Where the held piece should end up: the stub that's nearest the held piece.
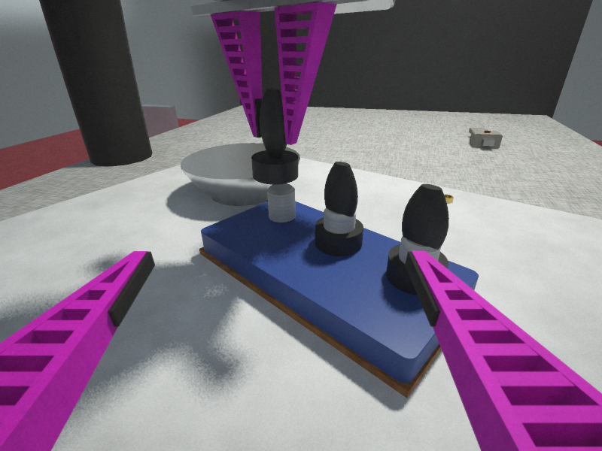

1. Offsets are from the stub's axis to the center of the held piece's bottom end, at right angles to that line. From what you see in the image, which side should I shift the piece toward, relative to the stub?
The right
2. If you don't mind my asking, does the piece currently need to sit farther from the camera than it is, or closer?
farther
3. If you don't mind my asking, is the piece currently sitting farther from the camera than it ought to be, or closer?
closer
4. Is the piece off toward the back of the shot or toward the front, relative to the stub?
Toward the front
